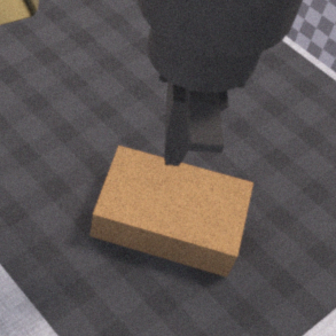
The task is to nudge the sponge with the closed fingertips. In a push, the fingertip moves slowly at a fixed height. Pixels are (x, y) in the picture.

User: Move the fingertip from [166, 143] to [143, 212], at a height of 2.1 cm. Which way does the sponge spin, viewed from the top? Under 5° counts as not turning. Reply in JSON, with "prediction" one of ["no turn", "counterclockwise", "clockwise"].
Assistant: {"prediction": "counterclockwise"}

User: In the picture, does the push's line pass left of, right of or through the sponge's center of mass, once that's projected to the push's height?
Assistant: Left of it

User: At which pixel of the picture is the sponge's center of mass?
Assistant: [171, 209]

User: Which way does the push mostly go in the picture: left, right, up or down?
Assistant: down
